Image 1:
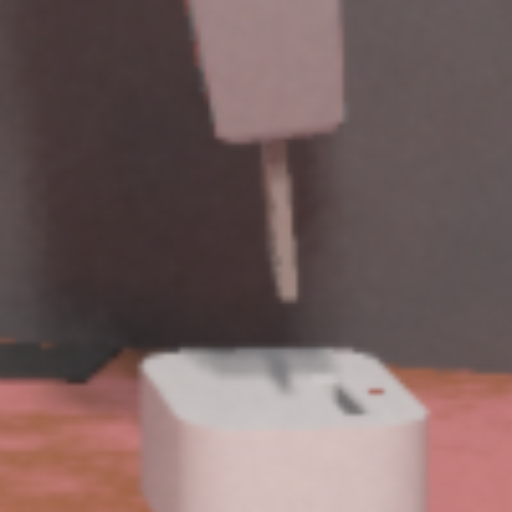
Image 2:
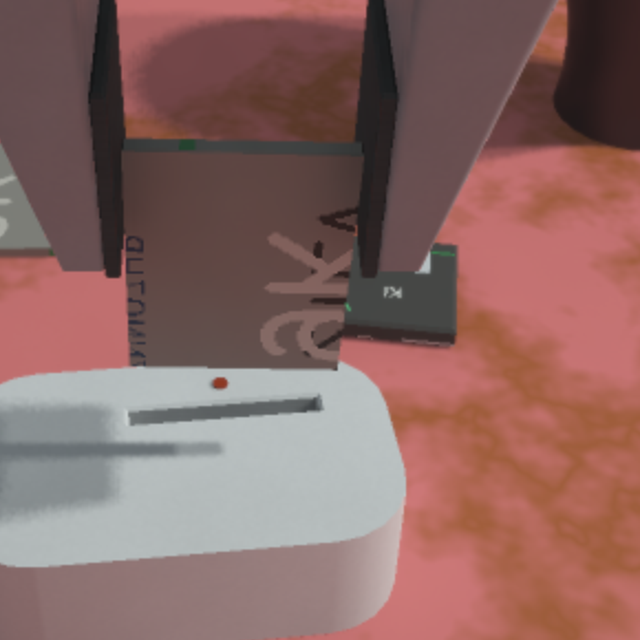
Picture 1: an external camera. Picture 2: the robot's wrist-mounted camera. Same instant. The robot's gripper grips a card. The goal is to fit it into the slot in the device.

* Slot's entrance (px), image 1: (341,394)
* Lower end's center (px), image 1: (284,282)
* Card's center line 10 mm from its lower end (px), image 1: (277,205)
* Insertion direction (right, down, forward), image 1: [-0.02, 0.99, 0.15]
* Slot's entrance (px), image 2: (224,408)
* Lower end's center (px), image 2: (233,362)
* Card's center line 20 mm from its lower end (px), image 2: (239,235)
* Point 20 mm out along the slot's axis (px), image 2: (223,287)
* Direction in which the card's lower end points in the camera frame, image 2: [-0.03, 0.71, 0.70]
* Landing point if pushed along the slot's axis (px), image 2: (233,452)
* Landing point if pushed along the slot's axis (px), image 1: (283,396)
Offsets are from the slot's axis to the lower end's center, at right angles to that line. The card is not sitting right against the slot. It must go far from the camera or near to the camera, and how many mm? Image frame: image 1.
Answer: Far from the camera, by 1.6 mm.
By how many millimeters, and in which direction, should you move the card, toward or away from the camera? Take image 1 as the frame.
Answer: 1.6 mm away from the camera
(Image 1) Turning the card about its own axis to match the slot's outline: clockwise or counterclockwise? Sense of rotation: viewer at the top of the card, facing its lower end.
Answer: Counterclockwise
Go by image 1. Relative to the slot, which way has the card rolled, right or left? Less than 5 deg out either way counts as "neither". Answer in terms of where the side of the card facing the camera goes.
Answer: Left
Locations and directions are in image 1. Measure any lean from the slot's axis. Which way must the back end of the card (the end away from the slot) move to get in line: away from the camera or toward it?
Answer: Away from the camera
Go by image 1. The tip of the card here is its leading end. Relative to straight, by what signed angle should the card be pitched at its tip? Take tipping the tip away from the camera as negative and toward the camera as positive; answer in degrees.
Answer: +2°
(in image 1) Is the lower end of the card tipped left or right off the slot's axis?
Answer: Right
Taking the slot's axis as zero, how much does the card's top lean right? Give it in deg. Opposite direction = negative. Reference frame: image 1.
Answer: -5
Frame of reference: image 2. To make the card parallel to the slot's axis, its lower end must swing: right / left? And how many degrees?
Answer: 1 deg right
